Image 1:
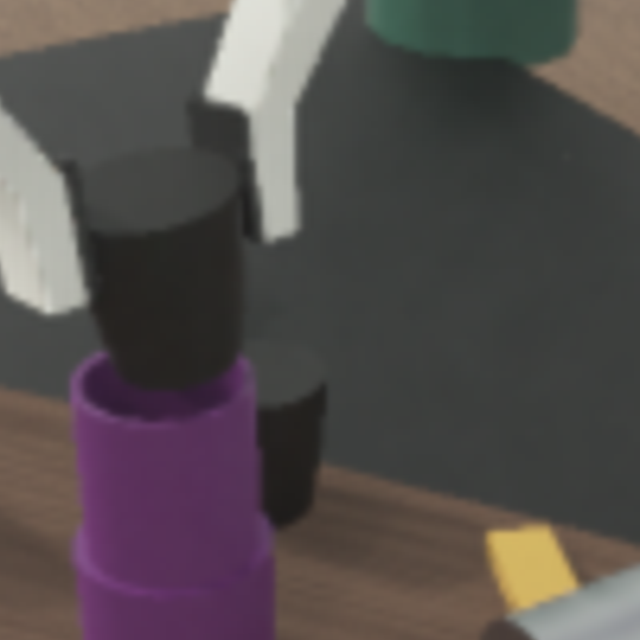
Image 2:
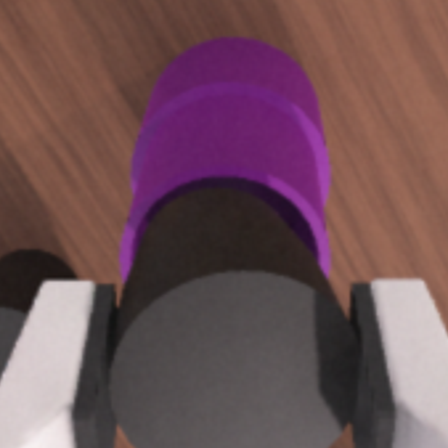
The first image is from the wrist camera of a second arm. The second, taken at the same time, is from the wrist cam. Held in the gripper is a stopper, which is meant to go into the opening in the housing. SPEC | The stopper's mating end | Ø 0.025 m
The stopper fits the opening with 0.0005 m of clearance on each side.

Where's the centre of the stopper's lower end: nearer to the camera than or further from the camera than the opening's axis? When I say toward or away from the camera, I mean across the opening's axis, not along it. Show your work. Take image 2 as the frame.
Image 2: leading end at (215, 258), opening at (224, 263)
Image 1: leading end at (177, 354), opening at (162, 379)
Let g be the gap along the axis, d the offset away from image 2's camera, and s the offset to the right in image 2
s ≈ -1.2 mm
In image 2 it looks -0.5 mm out along the axis: 0.46 g + 0.89 d + 0.01 s = -0.5
In image 1 it looks 3.7 mm out along the axis: 0.88 g + 0.43 d - 0.21 s = 3.7
Solving: g = 5.6 mm, d = -3.4 mm
Answer: Nearer

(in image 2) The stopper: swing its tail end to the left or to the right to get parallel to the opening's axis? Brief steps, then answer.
Leading end at (215, 258)
20 mm back along its center line: (229, 338)
If it were straight, that would be at (208, 340)
The difference has a component of 20.8 px to the right
At about 8.93 px/mm, that's 20.8 / 8.93 = 2.3 mm
Its tail end leans asin(2.3 / 20) = 7° that way, so its leading end points to the left
Answer: Left

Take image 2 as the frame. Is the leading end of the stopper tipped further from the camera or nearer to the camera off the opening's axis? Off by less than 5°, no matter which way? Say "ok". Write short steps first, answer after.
Leading end at (215, 258)
20 mm back along its center line: (229, 338)
If it were straight, that would be at (208, 340)
The difference has a component of 2.8 px nearer to the camera
At about 7.61 px/mm, that's 2.8 / 7.61 = 0.4 mm
Its tail end leans asin(0.4 / 20) = 1° that way, so its leading end points further from the camera
Answer: ok

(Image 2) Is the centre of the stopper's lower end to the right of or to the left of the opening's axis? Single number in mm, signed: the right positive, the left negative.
-1.2
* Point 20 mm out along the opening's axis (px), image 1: (154, 264)
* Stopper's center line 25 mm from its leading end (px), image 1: (153, 213)
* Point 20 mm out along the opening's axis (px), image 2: (219, 341)
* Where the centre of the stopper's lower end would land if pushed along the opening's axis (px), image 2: (217, 239)
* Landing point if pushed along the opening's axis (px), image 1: (179, 386)

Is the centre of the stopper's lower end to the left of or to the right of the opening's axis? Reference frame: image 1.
Right

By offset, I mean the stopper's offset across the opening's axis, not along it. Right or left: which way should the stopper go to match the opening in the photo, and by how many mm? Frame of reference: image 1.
Left, 2.7 mm
